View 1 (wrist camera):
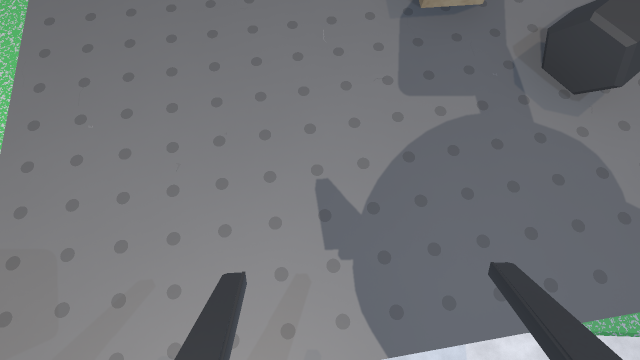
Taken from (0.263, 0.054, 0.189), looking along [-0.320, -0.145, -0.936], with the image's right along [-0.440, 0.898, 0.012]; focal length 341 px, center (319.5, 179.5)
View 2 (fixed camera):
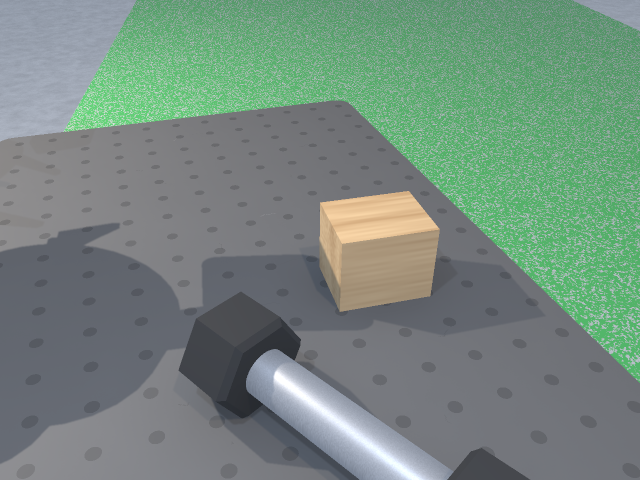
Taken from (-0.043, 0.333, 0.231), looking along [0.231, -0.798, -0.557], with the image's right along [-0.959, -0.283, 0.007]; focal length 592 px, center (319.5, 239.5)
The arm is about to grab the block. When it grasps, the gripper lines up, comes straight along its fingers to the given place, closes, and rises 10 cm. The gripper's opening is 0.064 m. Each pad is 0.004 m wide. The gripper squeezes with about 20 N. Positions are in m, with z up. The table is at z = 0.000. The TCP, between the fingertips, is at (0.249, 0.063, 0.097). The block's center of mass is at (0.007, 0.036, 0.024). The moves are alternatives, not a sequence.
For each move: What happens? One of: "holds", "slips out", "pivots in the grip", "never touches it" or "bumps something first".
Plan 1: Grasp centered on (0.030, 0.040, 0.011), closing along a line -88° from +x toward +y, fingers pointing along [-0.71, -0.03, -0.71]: slips out
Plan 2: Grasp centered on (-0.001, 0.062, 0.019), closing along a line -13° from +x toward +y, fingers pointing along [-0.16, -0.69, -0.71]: bumps something first
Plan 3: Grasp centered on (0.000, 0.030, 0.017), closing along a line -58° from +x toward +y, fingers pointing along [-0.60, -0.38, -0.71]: holds
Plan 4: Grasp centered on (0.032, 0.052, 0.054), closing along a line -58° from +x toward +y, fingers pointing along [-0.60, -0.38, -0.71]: never touches it
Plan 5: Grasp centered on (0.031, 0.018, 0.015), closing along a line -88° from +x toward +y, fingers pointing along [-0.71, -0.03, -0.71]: bumps something first
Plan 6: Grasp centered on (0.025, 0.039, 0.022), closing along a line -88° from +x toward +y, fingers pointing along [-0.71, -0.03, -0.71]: slips out
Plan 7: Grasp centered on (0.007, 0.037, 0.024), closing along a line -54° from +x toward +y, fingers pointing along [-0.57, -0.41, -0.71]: holds
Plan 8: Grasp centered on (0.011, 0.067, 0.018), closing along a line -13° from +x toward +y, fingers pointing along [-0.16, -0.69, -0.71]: slips out
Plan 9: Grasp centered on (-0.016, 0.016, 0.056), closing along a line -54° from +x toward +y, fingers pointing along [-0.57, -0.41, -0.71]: never touches it
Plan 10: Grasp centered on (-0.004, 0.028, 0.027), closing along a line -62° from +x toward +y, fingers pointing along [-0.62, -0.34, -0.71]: holds
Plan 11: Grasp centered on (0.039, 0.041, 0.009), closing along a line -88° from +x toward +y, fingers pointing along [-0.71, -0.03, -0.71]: slips out
